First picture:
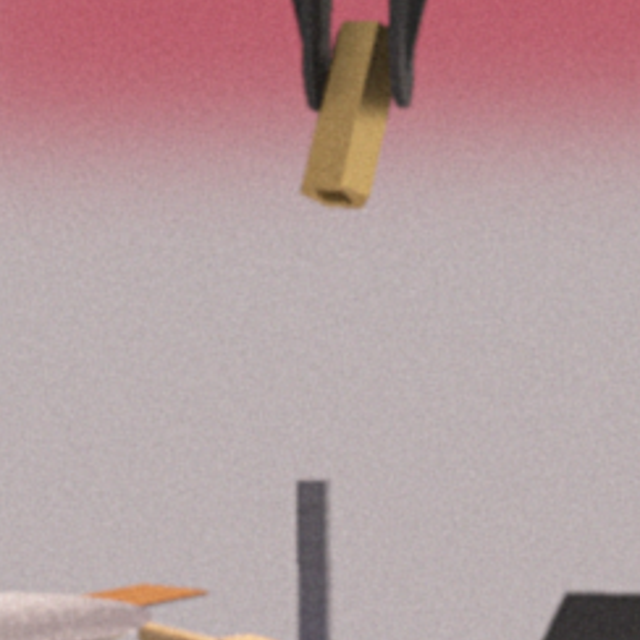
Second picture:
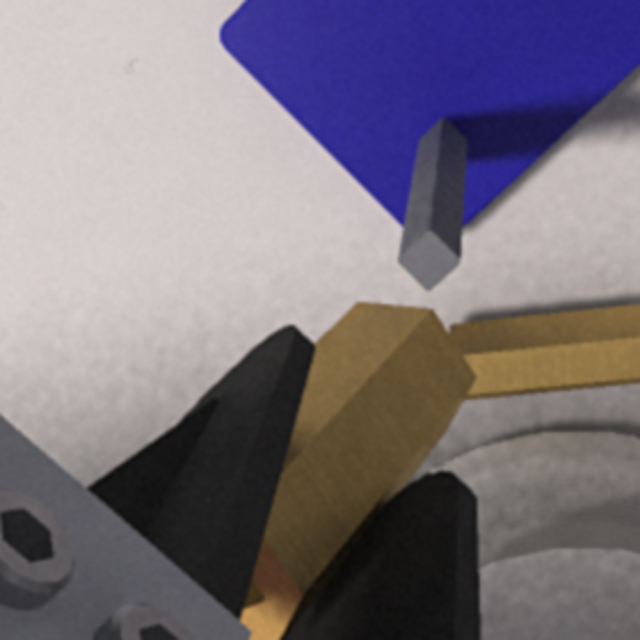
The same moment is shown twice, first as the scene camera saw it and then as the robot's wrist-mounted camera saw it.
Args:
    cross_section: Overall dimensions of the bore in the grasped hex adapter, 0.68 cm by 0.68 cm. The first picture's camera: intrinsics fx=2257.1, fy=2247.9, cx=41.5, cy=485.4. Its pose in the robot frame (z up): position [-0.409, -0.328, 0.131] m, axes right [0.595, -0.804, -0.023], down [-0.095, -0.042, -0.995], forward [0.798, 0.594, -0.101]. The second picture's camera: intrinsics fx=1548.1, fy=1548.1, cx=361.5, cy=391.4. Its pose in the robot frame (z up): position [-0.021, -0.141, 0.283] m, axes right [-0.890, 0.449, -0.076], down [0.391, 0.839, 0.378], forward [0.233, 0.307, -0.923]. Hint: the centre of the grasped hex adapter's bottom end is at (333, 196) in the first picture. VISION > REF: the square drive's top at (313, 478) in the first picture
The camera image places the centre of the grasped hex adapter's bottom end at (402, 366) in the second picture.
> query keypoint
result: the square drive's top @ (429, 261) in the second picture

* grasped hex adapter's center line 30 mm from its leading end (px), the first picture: (363, 65)
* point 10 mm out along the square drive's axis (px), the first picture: (312, 432)
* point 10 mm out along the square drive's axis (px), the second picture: (426, 284)
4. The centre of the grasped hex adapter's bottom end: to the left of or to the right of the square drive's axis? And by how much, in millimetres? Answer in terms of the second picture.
left, 1 mm
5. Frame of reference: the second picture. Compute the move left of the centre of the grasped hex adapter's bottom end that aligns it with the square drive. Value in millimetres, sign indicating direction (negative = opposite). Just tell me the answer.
-1
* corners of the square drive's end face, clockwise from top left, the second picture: (396, 260), (429, 229), (462, 262), (428, 292)
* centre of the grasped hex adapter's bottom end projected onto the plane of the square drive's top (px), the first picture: (336, 481)
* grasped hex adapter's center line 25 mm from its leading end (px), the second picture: (284, 499)
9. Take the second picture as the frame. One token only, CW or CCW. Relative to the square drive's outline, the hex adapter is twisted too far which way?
CW
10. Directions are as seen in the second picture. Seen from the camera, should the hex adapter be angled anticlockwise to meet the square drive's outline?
Yes
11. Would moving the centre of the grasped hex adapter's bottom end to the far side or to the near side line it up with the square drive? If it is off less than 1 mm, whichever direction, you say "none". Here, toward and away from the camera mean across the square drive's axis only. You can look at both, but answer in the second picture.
far side
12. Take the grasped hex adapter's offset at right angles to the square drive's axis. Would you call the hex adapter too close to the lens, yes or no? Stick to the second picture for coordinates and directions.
Yes
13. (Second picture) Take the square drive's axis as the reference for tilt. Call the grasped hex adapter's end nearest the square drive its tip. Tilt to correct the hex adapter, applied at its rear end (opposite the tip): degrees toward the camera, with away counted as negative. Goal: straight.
11°
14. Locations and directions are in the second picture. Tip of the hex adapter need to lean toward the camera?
No
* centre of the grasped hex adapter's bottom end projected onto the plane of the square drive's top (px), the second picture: (426, 203)
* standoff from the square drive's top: 60 mm
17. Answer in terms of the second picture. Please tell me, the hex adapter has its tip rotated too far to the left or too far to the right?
Too far to the right.
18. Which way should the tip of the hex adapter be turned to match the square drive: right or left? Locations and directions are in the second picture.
Left
